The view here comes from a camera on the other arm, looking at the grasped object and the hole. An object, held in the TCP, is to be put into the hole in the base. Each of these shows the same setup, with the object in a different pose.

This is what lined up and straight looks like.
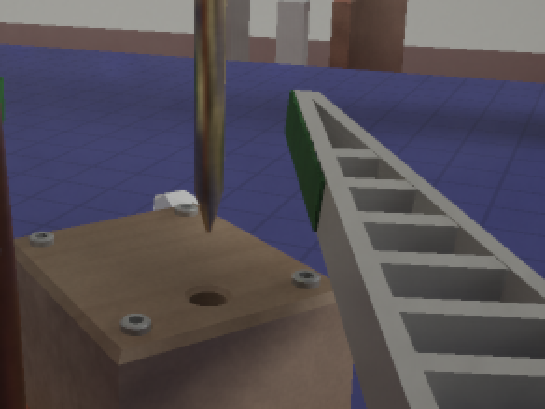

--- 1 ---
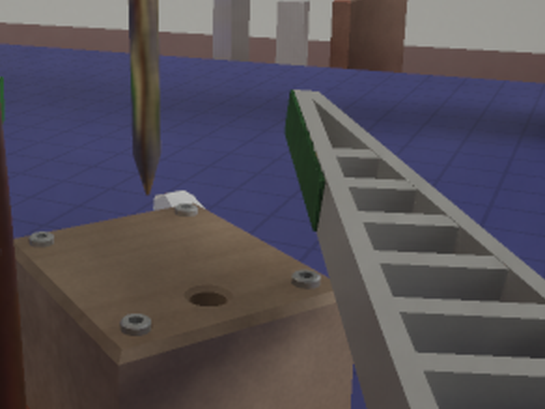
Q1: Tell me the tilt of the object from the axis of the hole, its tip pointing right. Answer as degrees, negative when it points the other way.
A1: 0
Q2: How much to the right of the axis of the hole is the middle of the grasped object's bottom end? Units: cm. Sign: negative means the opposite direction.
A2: -0.91
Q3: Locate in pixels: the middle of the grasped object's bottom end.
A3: (147, 194)
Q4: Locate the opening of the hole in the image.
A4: (208, 295)
